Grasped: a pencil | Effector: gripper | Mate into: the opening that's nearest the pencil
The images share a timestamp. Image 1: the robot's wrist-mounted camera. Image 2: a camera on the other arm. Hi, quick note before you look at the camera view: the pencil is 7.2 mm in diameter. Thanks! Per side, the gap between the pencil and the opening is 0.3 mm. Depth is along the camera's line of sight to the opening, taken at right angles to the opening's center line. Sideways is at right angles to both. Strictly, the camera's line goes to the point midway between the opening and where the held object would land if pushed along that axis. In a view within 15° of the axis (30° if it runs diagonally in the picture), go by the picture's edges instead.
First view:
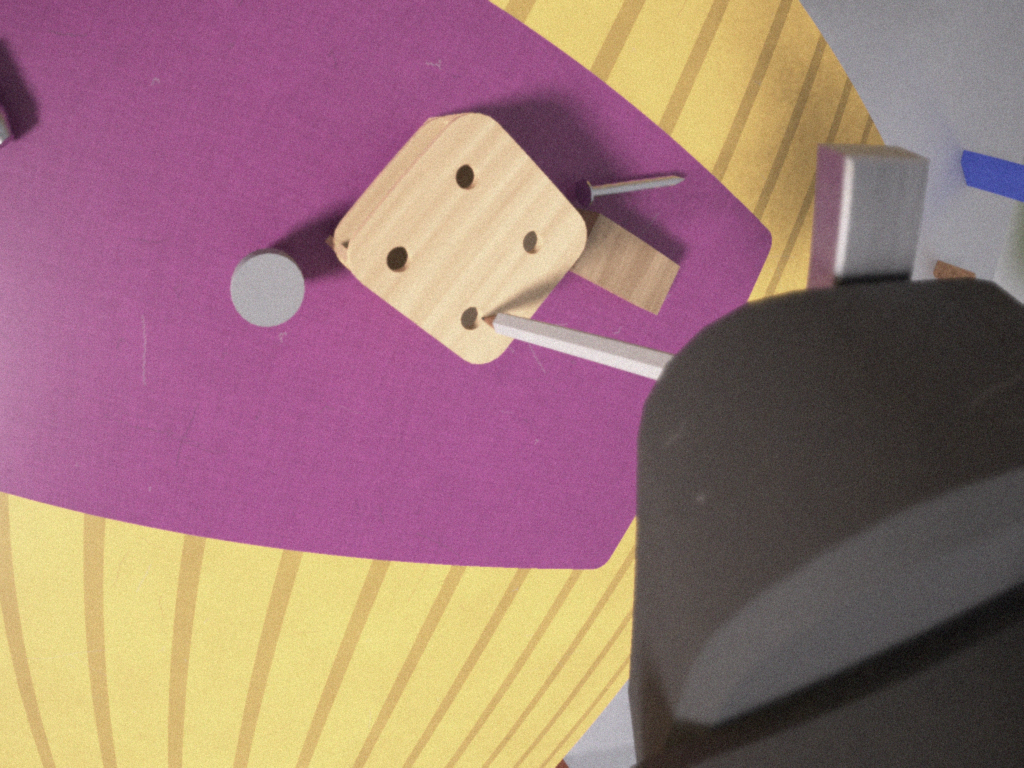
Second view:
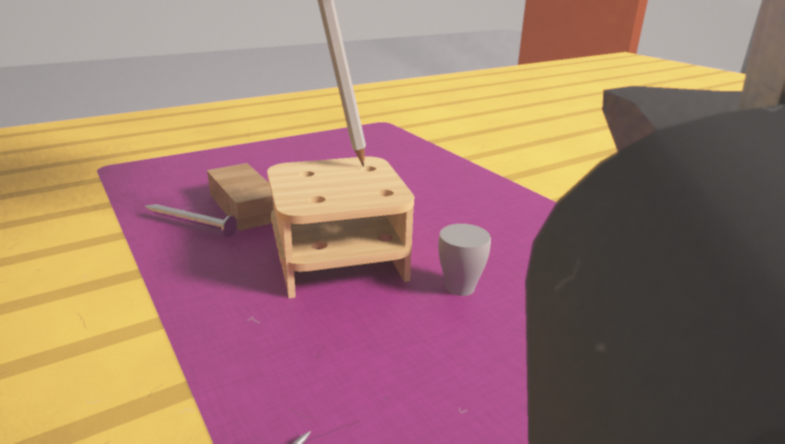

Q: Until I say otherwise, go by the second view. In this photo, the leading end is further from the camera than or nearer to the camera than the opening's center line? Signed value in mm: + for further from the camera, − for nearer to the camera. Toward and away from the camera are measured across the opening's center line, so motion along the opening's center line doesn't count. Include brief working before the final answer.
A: The second view: leading end at [363, 166], opening at [368, 168]
The first view: leading end at [482, 318], opening at [471, 318]
Let g be the gap along the axis, d the offset away from the second view's camera, and s the offset to the right in the second view
s ≈ -2.7 mm
In the second view it looks 1.0 mm out along the axis: 0.93 g + 0.36 d = 1.0
In the first view it looks 2.6 mm out along the axis: 0.5 g + 0.83 d - 0.25 s = 2.6
Solving: g = 0.2 mm, d = 2.2 mm
So: +2.2

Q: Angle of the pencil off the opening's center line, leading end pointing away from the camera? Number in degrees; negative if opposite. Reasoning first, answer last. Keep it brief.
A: If it were straight, the pencil would be seen about 69° from end-on
It's seen about 68° from end-on
Its rear end leans 69 - 68 = 1° nearer to the camera, so its leading end points further from the camera
So: +1
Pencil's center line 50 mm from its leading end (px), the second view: [341, 71]
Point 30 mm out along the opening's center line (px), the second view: [368, 111]
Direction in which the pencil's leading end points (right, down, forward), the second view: [0.18, 0.87, 0.47]
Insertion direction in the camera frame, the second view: [-0.02, 0.89, 0.45]
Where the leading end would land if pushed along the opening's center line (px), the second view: [363, 167]
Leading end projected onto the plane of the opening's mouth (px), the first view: [481, 318]

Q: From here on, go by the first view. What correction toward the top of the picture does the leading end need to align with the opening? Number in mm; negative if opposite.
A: -1.9

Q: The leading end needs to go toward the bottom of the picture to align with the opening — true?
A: Yes
